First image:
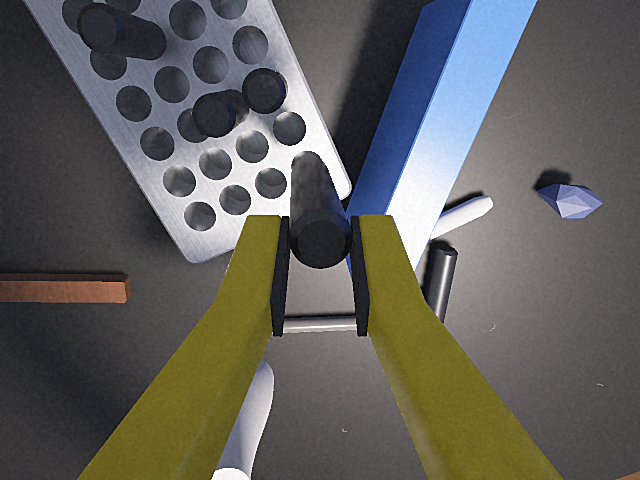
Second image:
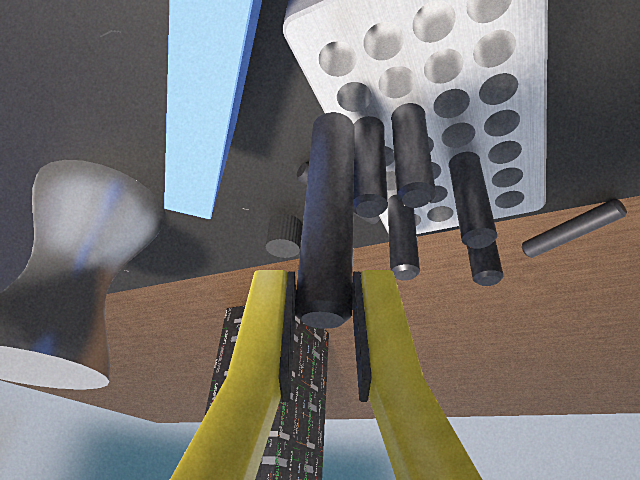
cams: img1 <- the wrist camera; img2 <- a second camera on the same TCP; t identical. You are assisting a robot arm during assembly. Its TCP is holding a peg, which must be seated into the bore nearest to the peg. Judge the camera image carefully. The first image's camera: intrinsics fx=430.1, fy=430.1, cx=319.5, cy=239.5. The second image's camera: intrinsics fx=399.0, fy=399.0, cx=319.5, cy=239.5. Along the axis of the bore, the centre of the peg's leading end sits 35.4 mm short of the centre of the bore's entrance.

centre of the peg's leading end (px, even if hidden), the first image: x=310, y=174
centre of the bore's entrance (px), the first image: x=307, y=166
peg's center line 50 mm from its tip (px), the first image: x=316, y=211
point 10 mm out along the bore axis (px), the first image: x=307, y=170
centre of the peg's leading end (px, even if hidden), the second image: x=333, y=125
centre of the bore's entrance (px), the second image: x=337, y=59
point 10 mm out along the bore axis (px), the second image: x=336, y=74
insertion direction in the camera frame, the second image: [0.06, -0.83, 0.56]
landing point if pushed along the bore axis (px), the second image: x=337, y=67
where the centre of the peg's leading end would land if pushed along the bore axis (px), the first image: x=307, y=158

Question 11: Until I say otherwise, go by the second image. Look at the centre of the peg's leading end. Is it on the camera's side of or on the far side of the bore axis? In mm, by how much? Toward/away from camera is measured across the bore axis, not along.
far side, 3.6 mm

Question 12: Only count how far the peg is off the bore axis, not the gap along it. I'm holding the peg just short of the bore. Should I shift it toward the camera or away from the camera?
I should shift it toward the camera.

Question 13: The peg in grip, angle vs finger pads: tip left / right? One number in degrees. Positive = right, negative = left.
3.3

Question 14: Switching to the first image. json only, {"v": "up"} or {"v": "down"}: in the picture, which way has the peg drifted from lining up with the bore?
{"v": "up"}

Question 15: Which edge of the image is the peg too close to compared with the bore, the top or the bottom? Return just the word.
top
